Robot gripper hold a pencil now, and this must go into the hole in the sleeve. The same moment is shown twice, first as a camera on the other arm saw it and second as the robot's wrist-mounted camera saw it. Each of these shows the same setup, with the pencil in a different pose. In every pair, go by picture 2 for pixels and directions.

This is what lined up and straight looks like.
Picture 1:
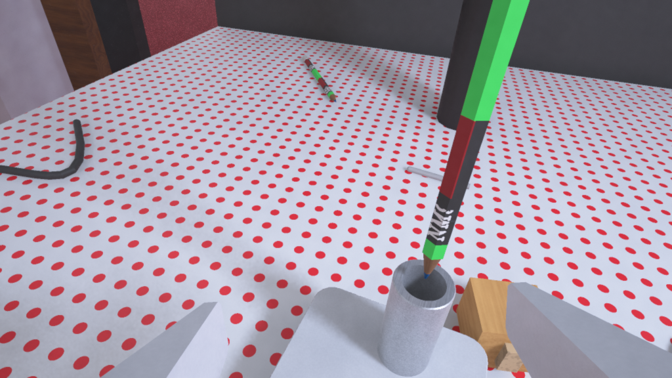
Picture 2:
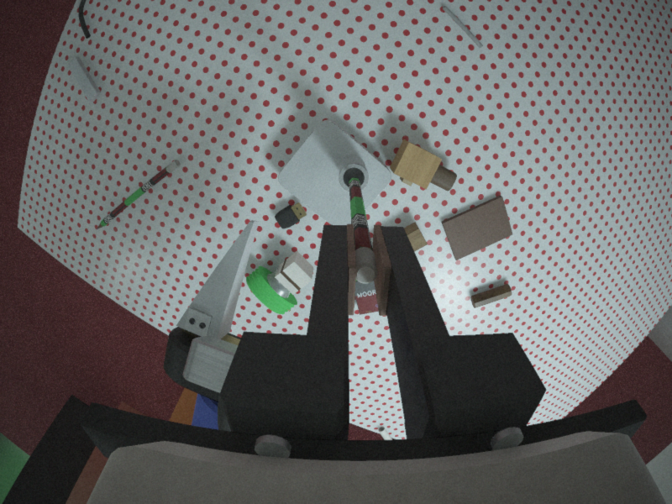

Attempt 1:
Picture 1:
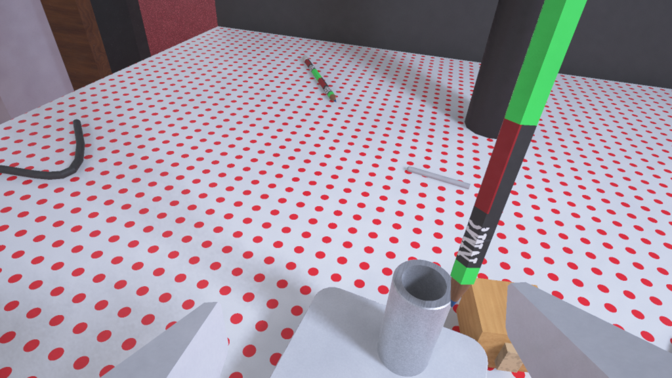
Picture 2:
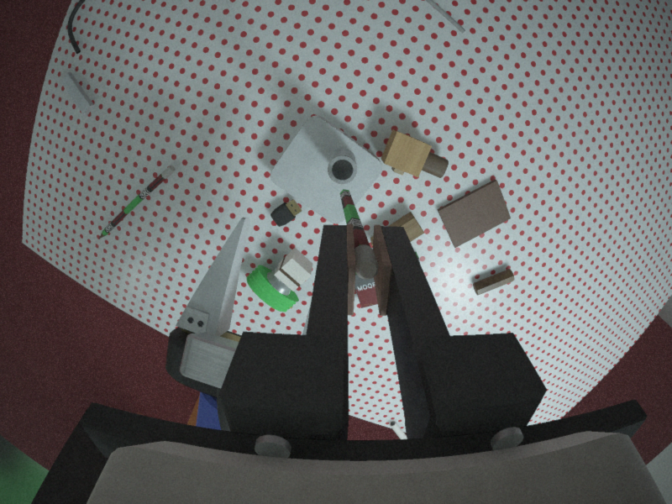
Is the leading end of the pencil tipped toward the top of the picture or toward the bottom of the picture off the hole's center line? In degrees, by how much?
down, 4°

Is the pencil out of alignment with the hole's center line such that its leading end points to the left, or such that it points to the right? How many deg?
left, 3°

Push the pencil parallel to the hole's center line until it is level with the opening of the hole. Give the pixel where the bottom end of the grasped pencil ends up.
(344, 189)

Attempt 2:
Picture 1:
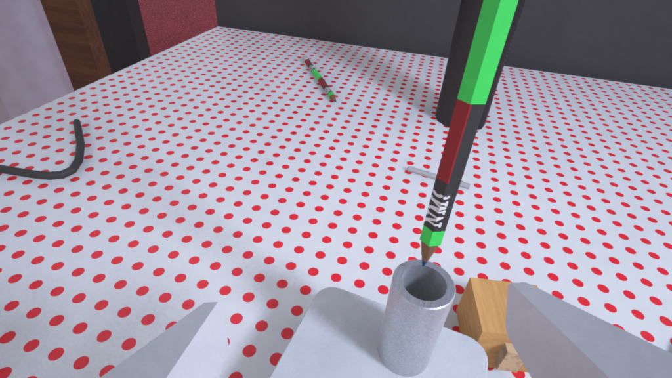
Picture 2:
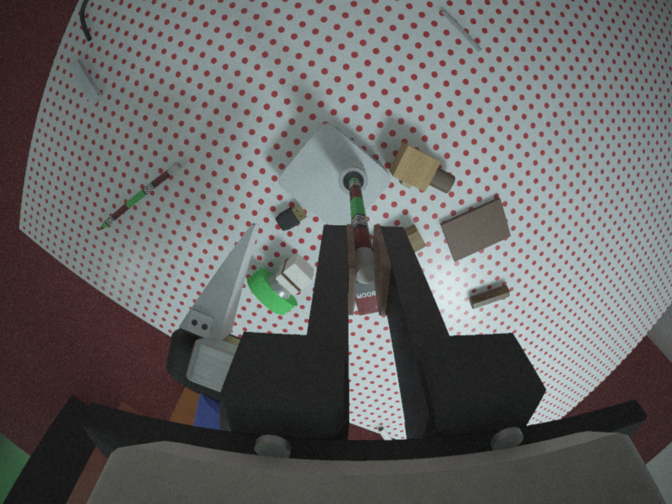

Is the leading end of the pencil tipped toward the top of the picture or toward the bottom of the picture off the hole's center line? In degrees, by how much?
0°

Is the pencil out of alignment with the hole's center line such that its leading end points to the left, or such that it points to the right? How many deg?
0°

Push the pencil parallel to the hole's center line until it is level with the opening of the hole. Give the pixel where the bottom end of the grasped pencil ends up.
(353, 177)

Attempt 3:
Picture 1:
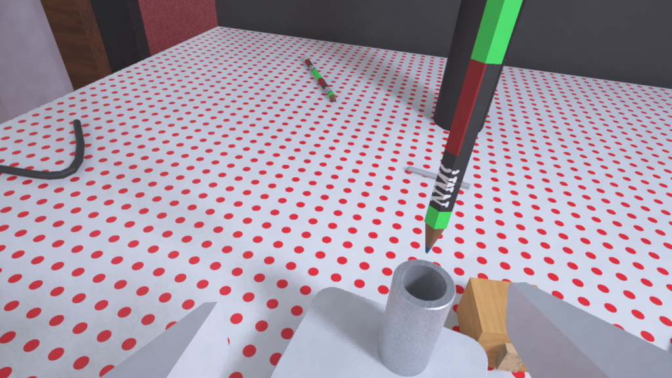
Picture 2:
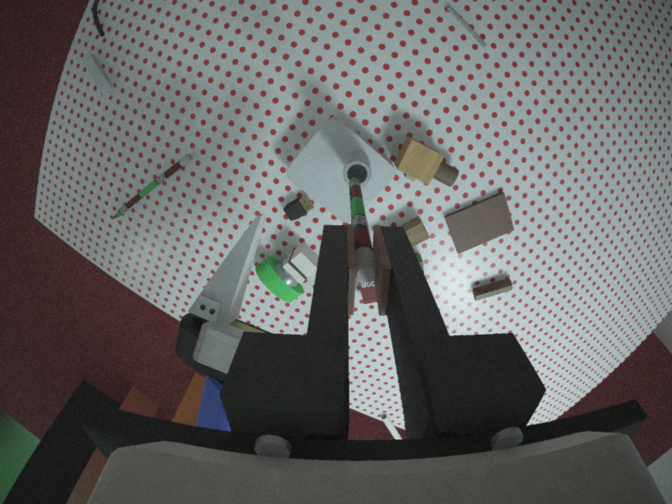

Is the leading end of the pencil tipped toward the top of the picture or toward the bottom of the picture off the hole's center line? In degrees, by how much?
down, 2°

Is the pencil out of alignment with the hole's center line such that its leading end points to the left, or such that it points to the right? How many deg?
left, 2°

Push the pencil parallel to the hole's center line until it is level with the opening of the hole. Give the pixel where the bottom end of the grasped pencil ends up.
(354, 173)

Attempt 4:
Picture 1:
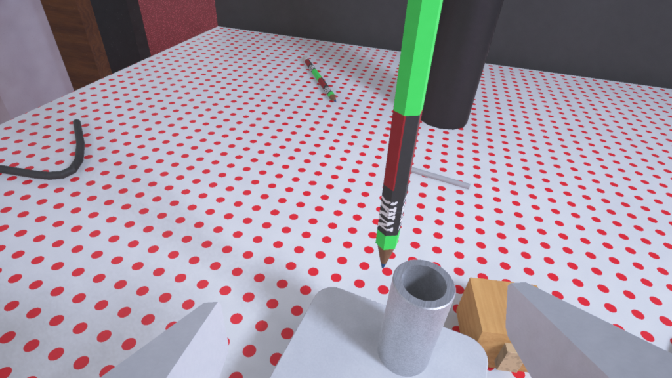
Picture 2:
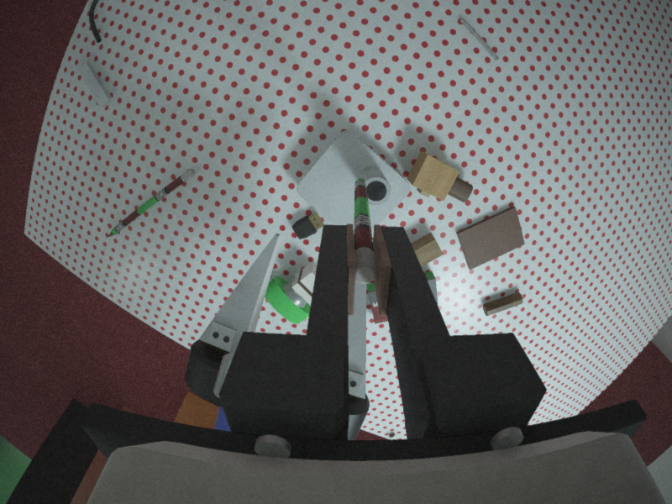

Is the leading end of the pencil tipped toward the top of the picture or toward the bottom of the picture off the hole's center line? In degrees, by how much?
up, 1°

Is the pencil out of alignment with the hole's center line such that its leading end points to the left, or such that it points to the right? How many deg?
right, 2°

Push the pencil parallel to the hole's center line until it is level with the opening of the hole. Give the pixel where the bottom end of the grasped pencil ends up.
(360, 178)

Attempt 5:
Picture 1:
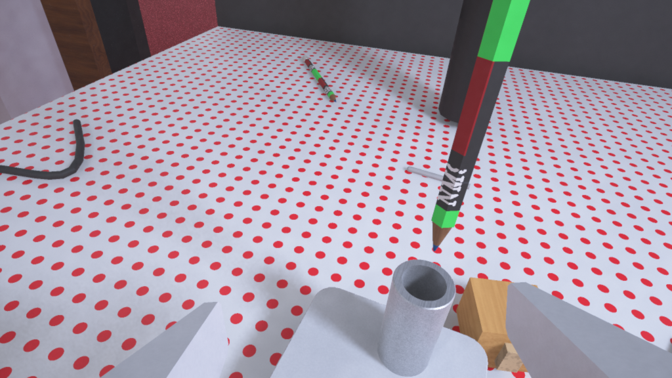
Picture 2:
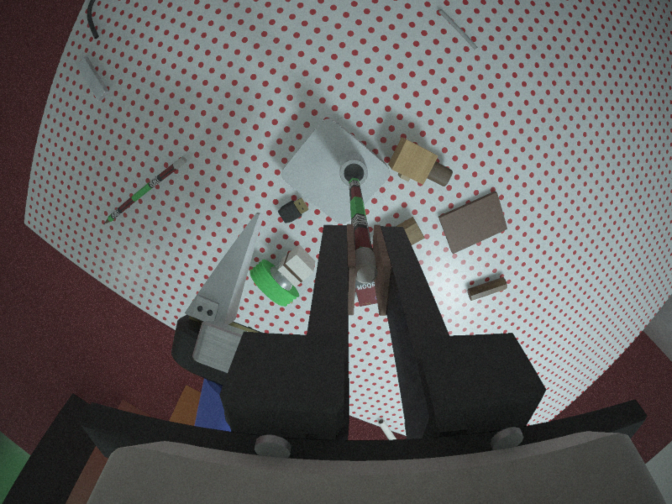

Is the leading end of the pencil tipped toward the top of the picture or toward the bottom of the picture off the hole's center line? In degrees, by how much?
0°

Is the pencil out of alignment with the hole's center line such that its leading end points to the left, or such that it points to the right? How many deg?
0°

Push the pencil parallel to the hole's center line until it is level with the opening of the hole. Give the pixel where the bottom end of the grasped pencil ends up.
(353, 174)
